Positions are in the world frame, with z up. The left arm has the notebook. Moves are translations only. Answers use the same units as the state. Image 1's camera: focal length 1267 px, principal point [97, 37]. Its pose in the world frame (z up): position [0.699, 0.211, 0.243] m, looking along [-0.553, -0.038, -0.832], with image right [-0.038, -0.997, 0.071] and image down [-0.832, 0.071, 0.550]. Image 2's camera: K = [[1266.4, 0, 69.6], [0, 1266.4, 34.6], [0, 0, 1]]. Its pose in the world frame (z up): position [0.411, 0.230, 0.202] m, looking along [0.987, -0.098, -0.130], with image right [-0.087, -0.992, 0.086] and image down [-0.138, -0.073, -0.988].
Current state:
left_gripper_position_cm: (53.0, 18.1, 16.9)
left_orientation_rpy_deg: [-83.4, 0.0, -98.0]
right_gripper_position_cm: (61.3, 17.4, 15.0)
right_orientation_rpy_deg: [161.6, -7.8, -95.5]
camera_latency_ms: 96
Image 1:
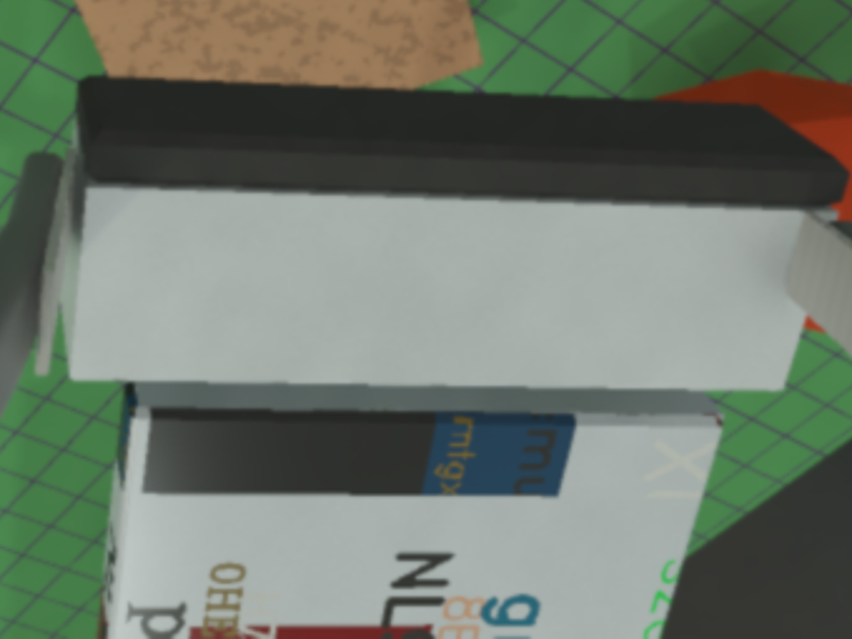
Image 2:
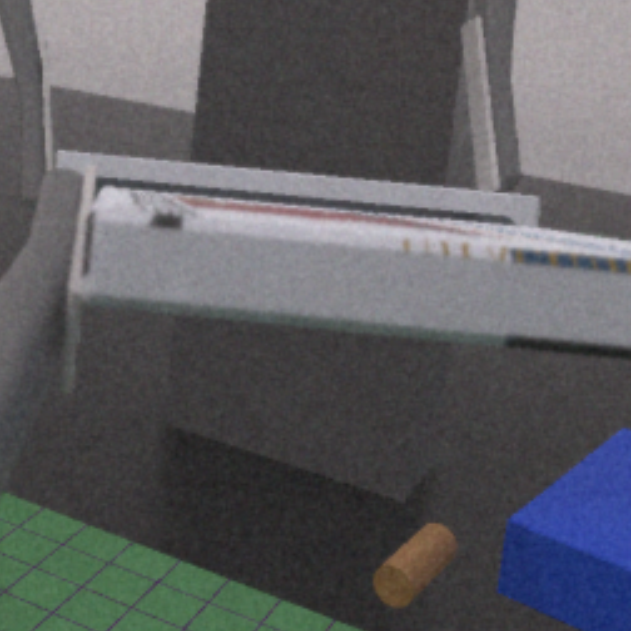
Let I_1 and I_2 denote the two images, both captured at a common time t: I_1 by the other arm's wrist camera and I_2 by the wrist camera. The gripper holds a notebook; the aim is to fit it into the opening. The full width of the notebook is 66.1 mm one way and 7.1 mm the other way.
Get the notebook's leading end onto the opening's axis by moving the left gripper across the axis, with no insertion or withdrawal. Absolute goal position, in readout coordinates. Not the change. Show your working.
Now at (53.0, 18.1, 16.9)
Move by (0.1, 0.3, 0.0)
x: 53.0 + 0.1 = 53.1
y: 18.1 + 0.3 = 18.4
z: 16.9 + 0.0 = 16.9
So: (53.1, 18.4, 16.9)

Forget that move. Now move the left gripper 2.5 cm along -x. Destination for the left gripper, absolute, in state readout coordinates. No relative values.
(50.5, 18.1, 16.9)
